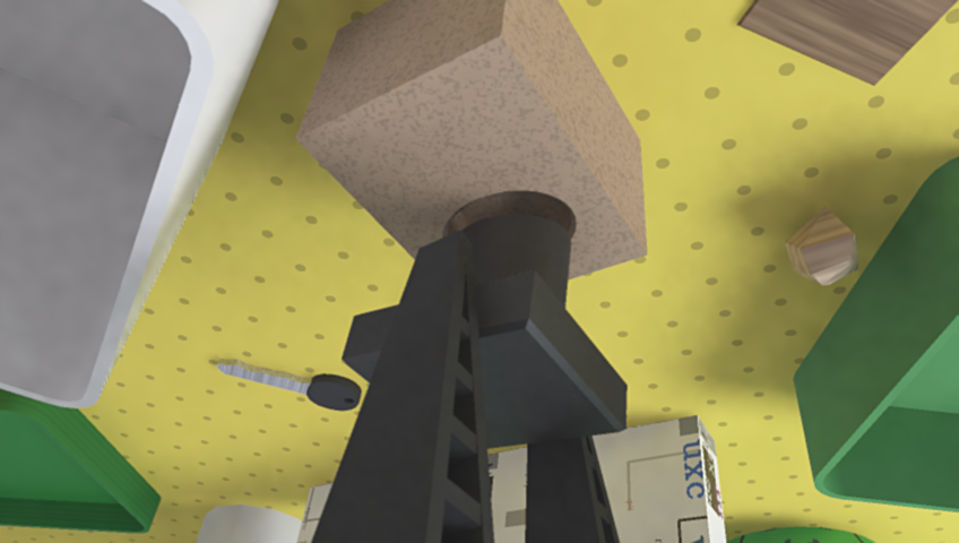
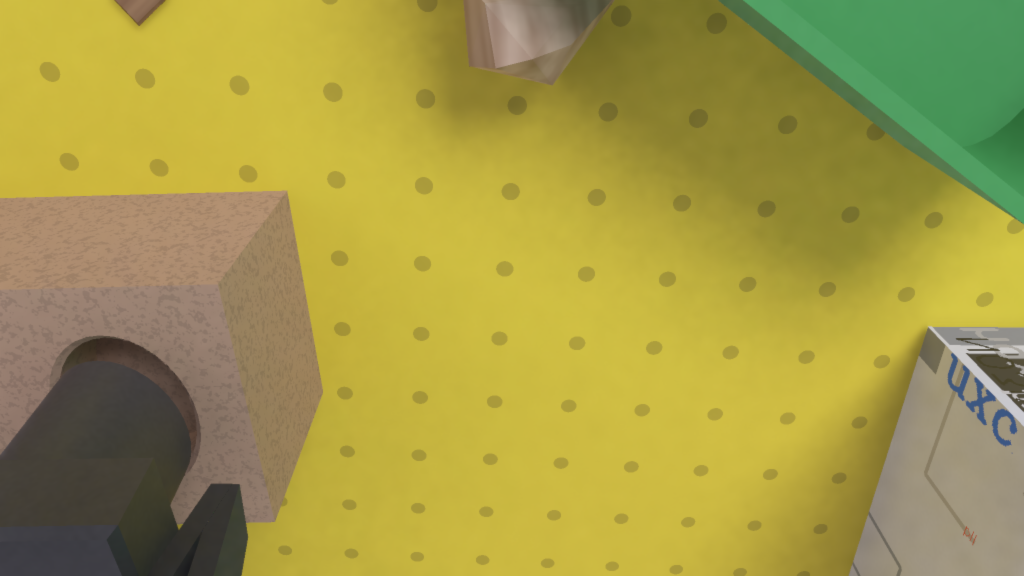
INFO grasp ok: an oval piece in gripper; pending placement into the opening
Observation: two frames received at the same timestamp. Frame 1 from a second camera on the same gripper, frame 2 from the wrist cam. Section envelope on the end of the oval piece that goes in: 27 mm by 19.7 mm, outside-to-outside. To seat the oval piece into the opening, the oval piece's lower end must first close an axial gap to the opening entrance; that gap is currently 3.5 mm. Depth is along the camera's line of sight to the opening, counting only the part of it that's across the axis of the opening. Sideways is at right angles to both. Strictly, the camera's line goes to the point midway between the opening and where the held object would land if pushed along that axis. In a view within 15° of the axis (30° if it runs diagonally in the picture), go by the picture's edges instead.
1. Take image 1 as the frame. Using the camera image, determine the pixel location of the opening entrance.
[508, 232]
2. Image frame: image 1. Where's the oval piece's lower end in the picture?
[509, 248]
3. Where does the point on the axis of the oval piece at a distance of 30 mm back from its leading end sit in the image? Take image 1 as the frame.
[489, 373]
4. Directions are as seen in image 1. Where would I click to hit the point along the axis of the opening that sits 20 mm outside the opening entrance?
[500, 307]
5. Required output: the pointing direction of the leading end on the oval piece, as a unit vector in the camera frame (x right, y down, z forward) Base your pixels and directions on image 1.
[0.14, -0.79, 0.60]
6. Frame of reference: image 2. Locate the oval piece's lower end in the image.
[123, 431]
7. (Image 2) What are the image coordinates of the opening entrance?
[126, 416]
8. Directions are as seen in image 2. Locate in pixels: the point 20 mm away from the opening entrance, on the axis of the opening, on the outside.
[58, 510]
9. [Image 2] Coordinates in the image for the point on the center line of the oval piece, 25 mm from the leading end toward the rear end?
[38, 570]
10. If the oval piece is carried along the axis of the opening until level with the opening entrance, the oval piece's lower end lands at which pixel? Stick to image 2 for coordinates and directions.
[133, 416]
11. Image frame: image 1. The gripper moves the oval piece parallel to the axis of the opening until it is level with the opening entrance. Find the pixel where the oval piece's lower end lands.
[510, 235]
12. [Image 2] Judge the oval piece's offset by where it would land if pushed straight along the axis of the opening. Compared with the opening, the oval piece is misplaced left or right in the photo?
Right
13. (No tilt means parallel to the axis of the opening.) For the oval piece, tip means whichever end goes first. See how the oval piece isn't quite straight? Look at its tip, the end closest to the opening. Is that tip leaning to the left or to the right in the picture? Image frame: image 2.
Left
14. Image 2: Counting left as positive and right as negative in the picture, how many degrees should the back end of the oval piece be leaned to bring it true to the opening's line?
3°
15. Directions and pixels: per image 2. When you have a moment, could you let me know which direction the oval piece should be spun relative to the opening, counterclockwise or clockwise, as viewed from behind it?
Counterclockwise
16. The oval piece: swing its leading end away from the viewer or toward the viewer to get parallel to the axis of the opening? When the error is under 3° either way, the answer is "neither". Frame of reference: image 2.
neither
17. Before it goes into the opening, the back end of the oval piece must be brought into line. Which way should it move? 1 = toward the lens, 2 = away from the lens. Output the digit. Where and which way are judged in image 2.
1
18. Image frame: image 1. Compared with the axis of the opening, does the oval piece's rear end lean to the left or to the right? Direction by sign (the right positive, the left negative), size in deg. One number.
-3
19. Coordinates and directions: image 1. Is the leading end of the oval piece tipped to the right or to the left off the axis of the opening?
Right
